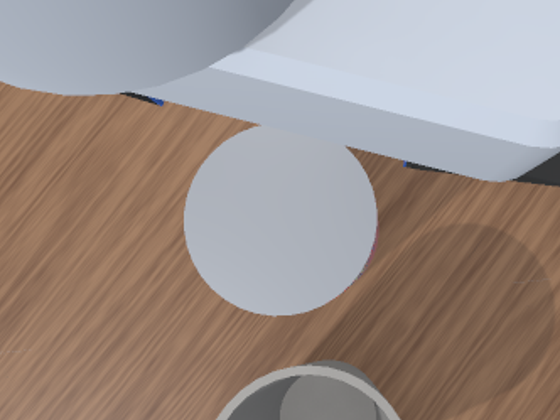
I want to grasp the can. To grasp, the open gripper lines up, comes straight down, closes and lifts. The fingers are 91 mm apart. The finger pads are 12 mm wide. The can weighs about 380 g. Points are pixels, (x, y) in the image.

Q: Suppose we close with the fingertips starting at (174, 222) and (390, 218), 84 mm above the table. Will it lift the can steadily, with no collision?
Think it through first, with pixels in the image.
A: Way in: clear.
The fingers overlap it by 26 mm from their tips.
Width at the pads: 73 mm
Once gripped, the pads press on it head-on.
Weight: about 380 g
Center of mass: (298, 225), 0 mm horizontally from the middle of where it's gripped
The pads can hold that.
Answer: Yes
